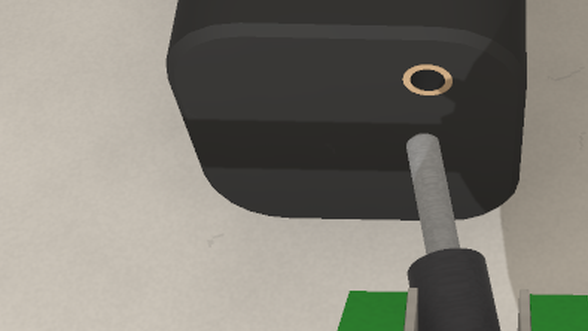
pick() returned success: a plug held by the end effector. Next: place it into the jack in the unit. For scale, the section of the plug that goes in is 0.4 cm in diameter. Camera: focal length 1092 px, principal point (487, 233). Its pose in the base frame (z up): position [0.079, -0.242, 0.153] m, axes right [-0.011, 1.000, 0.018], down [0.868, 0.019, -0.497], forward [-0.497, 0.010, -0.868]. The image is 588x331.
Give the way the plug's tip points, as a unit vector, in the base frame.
[-0.98, -0.20, 0.00]
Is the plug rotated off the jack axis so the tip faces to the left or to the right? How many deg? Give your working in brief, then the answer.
Tip at (421, 139)
20 mm back along its center line: (449, 283)
If it were straight, that would be at (414, 286)
The difference has a component of 35.0 px to the right
At about 8.84 px/mm, that's 35.0 / 8.84 = 4.0 mm
Its back end leans asin(4.0 / 20) = 12° that way, so its tip points to the left
Answer: 12 degrees left
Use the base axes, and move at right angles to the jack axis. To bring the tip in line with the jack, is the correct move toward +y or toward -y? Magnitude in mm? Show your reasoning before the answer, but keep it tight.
Move to the right ≈ 0.4 mm, along [0.00, 1.00, -0.06]
Move further from the camera ≈ 4.6 mm, along [0.00, -0.06, -1.00]
y: 0.4 × 1.0 + 4.6 × -0.06 = 0.1 mm
Answer: 0.1 mm +y
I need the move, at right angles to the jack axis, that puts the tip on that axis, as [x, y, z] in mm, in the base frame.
[0.0, 0.1, -4.6]
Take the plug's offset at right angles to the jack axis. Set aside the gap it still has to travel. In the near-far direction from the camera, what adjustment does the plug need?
Move it farther from the camera.
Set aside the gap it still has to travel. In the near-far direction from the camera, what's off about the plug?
It's too near the camera.
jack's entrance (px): (427, 80)
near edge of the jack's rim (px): (428, 69)
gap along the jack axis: 12.7 mm
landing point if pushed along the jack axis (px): (425, 58)
